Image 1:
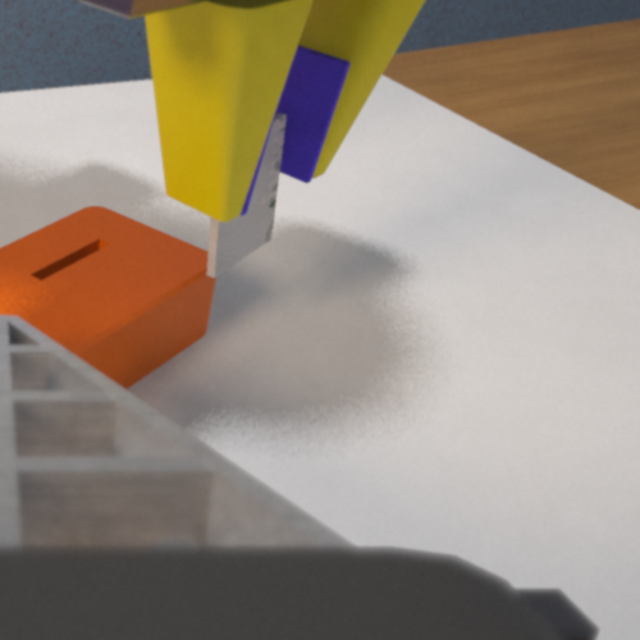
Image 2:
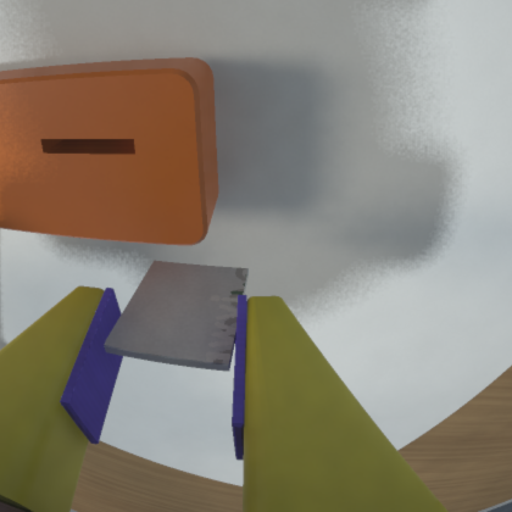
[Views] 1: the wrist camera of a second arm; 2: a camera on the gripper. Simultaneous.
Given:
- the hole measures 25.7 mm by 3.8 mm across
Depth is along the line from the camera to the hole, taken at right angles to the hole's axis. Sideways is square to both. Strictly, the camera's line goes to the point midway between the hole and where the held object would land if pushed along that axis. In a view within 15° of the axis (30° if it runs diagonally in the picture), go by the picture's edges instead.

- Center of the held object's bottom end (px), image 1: x=240, y=257
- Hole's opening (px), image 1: x=71, y=258
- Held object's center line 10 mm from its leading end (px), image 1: x=243, y=220
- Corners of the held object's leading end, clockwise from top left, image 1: x=206, y=275, x=264, y=237, x=271, y=239, x=214, y=278
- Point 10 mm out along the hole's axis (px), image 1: x=73, y=222
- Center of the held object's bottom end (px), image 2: x=200, y=267
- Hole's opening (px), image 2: x=85, y=146
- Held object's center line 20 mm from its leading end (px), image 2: x=179, y=319
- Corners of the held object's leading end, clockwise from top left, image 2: x=154, y=259, x=248, y=267, x=248, y=274, x=155, y=266
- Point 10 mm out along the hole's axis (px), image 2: x=65, y=161
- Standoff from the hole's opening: 2.7 mm
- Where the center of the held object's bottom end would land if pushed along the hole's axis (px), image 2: x=202, y=261
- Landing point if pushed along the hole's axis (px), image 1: x=238, y=266
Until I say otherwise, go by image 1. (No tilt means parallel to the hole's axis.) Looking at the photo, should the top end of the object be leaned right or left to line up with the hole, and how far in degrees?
Right, 4.9°
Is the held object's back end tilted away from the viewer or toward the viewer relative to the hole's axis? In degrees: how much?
Away, 0.1°
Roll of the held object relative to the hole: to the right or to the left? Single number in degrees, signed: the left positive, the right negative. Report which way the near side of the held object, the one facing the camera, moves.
0.7
